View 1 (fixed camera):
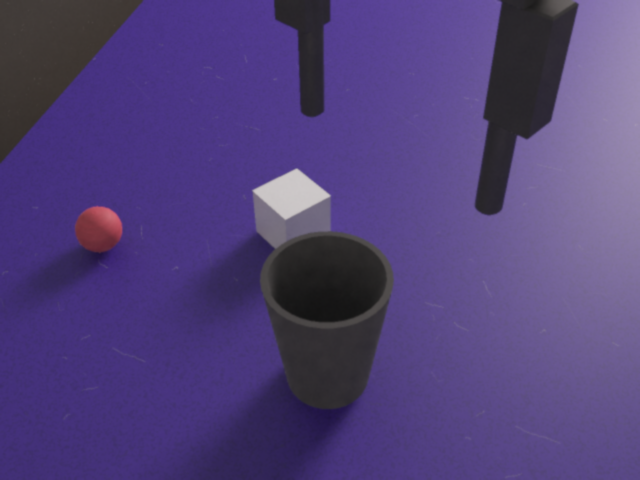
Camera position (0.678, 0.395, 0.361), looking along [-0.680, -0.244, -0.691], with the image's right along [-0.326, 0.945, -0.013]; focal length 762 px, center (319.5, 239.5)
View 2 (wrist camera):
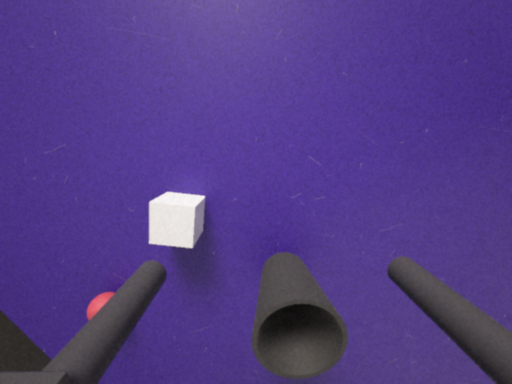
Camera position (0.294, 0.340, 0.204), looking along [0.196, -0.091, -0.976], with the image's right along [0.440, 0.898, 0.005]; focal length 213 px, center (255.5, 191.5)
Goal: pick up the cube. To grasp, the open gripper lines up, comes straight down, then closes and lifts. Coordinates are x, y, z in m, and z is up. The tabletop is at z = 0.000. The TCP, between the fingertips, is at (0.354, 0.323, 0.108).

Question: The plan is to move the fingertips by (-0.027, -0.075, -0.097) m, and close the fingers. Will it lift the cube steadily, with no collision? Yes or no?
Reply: Yes

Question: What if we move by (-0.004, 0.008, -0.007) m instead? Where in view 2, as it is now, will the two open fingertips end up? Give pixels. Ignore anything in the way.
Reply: (183, 251) and (389, 248)

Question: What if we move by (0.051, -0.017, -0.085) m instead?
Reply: (216, 269) and (332, 267)

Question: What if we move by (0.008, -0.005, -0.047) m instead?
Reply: (193, 245) and (343, 243)

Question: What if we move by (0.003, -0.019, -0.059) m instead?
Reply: (179, 240) and (319, 238)
